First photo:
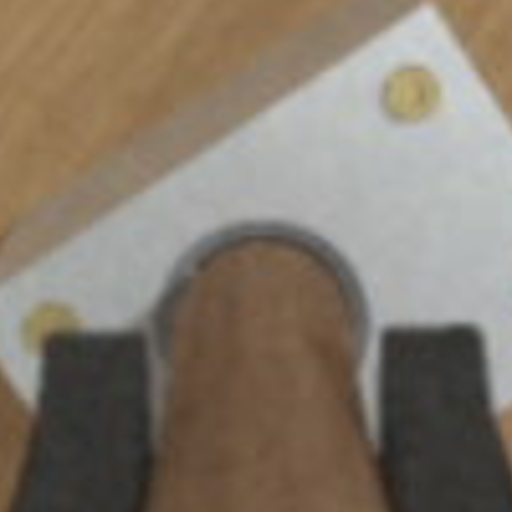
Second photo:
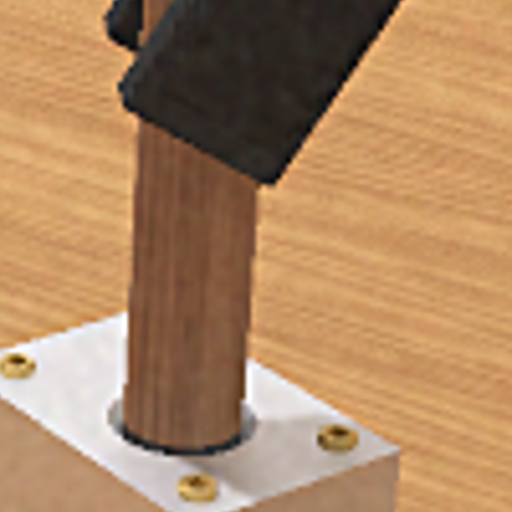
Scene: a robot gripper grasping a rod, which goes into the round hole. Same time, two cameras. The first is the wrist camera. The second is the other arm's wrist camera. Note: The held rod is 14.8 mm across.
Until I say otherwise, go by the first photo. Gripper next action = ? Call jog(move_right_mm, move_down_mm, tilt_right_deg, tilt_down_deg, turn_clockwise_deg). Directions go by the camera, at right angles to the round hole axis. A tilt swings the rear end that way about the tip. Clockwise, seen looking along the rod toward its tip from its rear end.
jog(0.1, 0.0, 0, 0, 0)
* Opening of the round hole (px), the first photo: (262, 326)
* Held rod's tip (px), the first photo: (261, 326)
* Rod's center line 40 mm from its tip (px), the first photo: (264, 459)
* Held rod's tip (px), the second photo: (182, 418)
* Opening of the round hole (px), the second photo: (182, 419)
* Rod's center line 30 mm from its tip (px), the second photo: (196, 195)
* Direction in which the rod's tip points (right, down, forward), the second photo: [-0.03, 0.90, 0.44]
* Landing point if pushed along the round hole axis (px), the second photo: (182, 419)
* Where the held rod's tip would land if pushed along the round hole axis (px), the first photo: (261, 326)

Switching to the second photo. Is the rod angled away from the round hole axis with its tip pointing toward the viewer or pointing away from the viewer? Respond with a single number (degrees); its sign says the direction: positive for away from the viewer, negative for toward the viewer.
-0.2
